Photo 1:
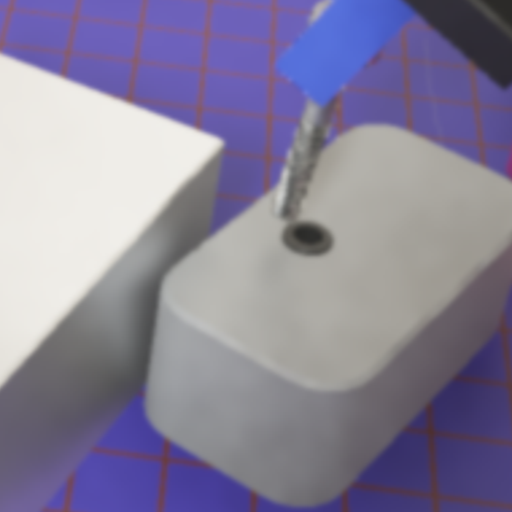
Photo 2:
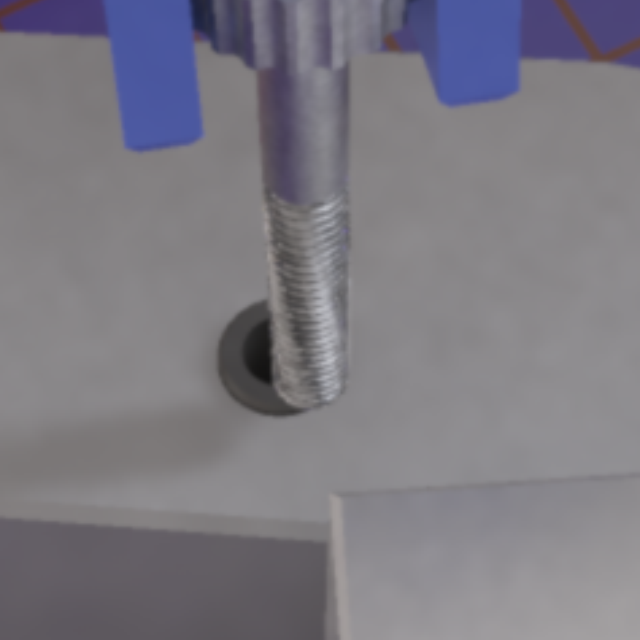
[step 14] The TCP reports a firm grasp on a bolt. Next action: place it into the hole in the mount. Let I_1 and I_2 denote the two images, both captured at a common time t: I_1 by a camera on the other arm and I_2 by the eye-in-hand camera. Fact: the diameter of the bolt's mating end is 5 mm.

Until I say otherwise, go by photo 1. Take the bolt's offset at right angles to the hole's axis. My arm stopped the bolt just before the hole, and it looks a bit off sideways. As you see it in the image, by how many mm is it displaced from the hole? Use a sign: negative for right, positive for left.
+4.7 mm
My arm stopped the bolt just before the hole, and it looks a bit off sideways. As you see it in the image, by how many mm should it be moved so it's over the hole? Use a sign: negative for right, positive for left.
-4.7 mm
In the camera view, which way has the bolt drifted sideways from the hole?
To the left
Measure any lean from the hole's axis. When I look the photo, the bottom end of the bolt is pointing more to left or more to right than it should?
left
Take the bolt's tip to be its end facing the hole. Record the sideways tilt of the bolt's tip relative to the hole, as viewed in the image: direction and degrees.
Left, 6°
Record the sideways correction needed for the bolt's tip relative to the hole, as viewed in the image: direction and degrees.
Right, 6°
